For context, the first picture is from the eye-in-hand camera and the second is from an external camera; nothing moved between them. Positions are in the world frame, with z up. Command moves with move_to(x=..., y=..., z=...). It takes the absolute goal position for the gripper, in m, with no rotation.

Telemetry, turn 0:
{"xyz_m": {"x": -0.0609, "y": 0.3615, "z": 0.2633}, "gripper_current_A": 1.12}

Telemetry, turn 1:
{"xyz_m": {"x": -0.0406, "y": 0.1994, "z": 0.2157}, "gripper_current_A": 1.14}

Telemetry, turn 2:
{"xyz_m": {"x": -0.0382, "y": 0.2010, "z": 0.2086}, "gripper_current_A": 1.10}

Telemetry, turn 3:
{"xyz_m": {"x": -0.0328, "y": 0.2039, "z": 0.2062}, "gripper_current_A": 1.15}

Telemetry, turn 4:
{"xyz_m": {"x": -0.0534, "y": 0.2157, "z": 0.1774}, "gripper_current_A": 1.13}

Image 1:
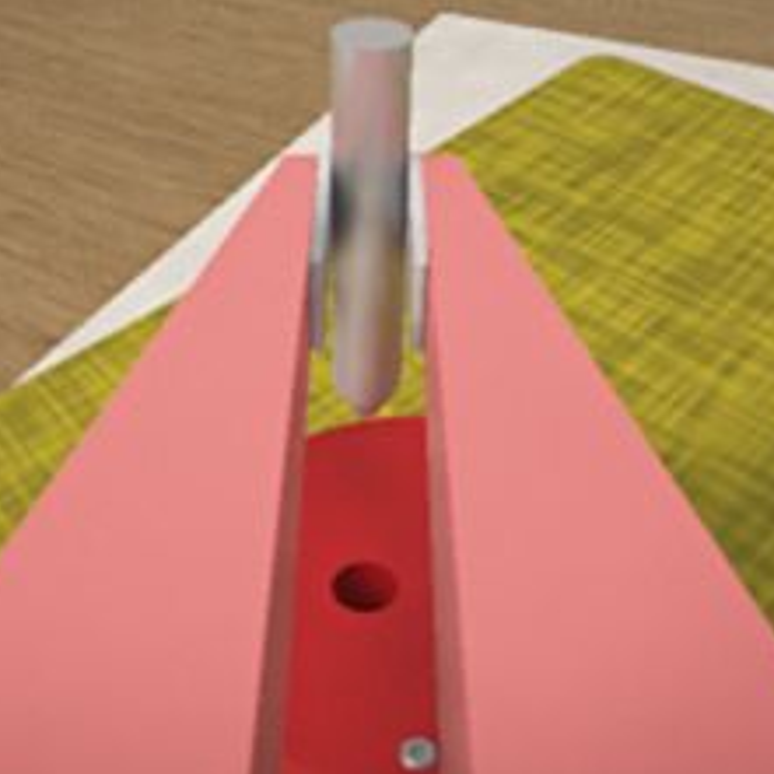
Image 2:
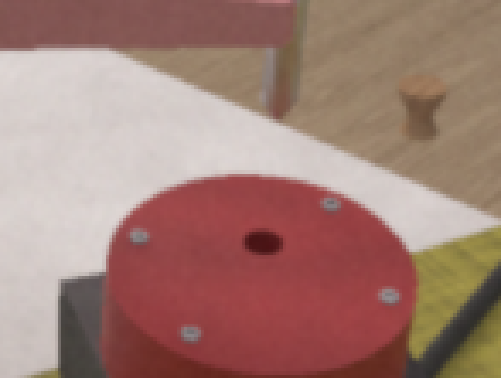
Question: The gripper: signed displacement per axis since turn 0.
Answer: {"x": 0.0075, "y": -0.1458, "z": -0.0859}

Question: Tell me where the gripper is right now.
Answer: {"x": -0.0534, "y": 0.2157, "z": 0.1774}
